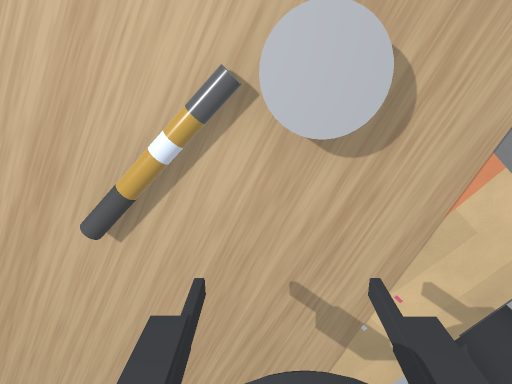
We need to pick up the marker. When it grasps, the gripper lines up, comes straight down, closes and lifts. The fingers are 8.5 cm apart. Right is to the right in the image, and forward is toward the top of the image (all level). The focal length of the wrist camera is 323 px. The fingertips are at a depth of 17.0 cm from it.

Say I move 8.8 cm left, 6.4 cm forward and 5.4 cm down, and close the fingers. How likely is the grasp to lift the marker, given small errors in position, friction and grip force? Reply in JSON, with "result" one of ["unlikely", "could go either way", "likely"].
{"result": "likely"}
